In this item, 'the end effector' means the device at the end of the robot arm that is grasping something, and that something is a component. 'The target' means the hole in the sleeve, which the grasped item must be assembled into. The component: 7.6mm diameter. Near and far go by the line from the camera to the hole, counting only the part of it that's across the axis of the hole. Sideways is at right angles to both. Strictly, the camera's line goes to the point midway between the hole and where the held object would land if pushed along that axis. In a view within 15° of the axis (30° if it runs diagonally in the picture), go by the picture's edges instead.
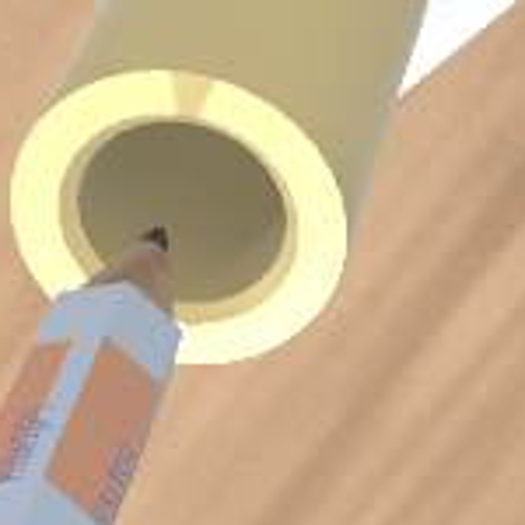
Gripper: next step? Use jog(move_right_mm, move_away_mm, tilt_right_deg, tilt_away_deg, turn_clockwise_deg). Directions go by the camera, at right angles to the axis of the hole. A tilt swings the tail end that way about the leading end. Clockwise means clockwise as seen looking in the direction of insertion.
jog(0.7, 1.4, 0, 0, 0)
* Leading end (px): (159, 232)
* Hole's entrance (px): (179, 221)
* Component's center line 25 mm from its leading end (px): (48, 487)
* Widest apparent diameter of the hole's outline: 214 px
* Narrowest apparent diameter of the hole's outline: 177 px
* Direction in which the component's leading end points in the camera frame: [0.00, -0.52, 0.86]
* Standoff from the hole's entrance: 4.2 mm
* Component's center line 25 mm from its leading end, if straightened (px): (49, 486)
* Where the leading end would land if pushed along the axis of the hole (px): (175, 196)
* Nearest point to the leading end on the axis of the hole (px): (163, 258)
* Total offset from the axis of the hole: 1.6 mm
